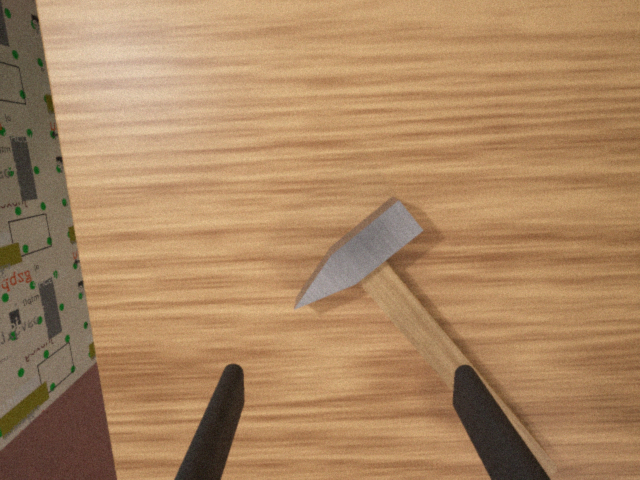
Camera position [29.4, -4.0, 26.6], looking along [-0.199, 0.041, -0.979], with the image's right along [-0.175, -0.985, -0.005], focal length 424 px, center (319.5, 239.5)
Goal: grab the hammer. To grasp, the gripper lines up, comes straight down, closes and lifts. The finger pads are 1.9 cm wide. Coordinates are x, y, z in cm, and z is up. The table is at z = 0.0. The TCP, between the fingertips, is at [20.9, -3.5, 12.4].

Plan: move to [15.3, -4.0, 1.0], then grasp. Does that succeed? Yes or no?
No

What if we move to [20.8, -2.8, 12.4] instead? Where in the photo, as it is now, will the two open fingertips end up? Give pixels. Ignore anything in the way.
[226, 391] and [434, 392]
